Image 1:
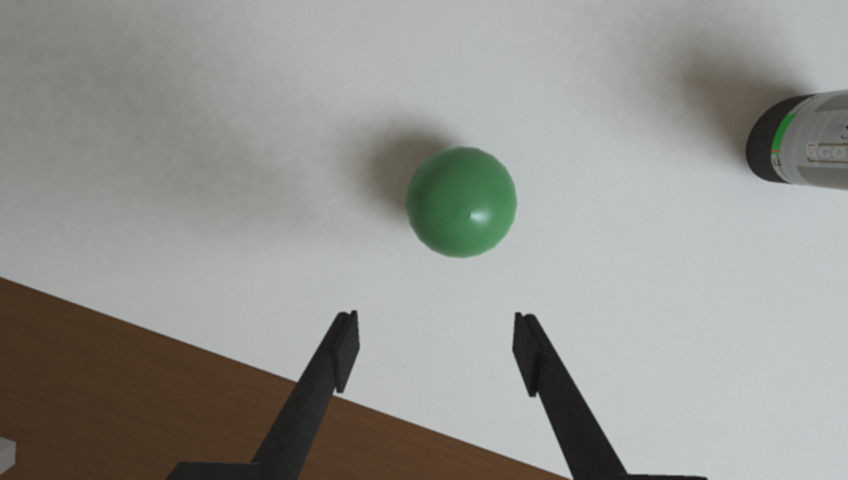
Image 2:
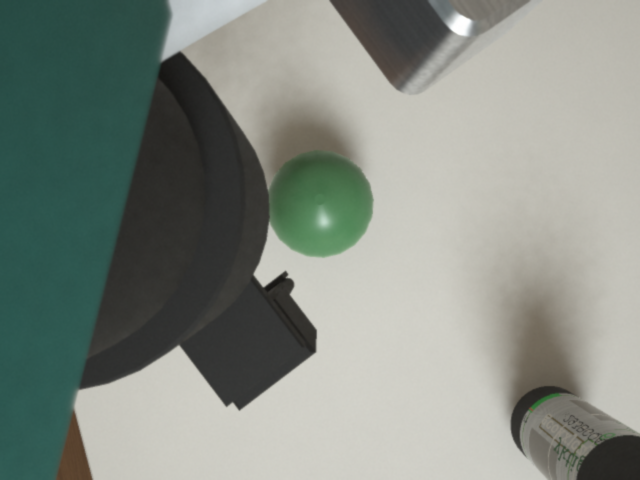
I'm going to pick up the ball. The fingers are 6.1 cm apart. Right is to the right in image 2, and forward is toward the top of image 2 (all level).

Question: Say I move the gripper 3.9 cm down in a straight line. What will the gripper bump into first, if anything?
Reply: Nothing
